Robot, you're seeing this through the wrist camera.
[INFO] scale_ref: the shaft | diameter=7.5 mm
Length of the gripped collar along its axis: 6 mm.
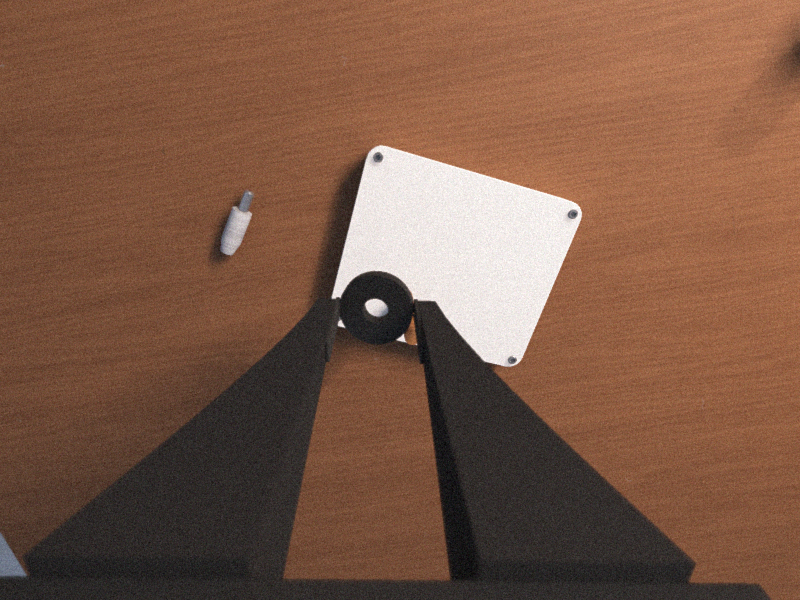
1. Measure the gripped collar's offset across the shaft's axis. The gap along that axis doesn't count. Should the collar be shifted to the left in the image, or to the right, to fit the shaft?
It should be shifted to the right.

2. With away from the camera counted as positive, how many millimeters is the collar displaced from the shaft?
-17.2 mm

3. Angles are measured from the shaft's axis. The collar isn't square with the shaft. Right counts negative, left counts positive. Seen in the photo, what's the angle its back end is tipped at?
9°

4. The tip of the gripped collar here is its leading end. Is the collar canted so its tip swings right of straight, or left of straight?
Right

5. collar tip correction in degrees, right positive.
-9
